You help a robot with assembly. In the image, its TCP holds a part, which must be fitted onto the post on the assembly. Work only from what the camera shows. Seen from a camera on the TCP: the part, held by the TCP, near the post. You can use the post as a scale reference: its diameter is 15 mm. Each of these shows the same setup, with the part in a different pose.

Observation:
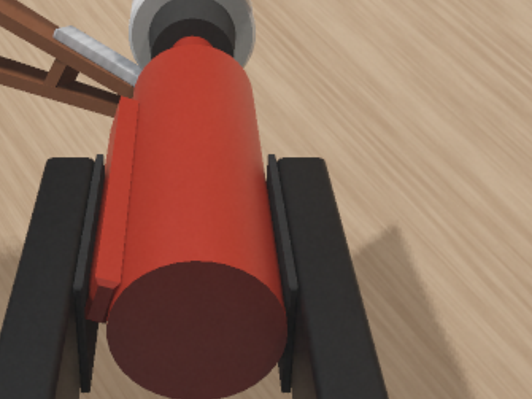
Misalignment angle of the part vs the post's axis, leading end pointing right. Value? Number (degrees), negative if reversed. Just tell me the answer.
0

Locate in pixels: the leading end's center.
(193, 99)

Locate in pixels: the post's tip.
(192, 72)

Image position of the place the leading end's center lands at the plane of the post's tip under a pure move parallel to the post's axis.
(192, 72)

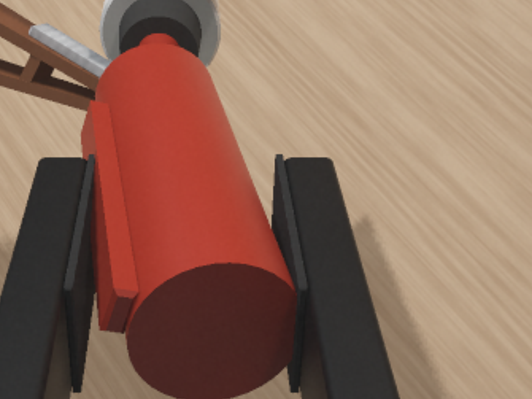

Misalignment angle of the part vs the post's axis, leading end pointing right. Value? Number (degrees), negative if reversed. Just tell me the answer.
-8

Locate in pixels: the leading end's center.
(154, 98)

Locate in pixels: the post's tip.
(157, 67)

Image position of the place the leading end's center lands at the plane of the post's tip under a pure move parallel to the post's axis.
(158, 52)

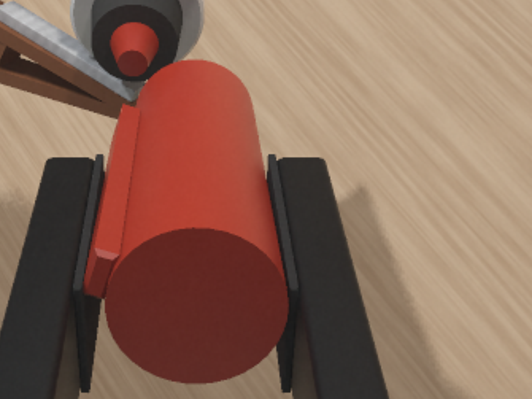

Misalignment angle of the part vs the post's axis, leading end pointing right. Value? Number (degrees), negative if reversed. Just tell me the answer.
+1

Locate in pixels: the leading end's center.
(194, 115)

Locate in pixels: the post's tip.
(132, 63)

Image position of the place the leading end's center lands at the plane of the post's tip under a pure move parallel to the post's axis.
(194, 100)
